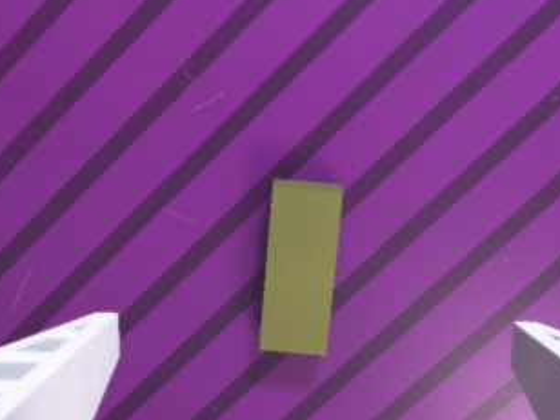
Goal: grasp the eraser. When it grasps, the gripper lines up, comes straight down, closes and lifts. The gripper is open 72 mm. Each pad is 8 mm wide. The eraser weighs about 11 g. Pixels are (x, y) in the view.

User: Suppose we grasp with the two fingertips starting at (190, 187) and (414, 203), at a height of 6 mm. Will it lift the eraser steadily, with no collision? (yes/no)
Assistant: yes
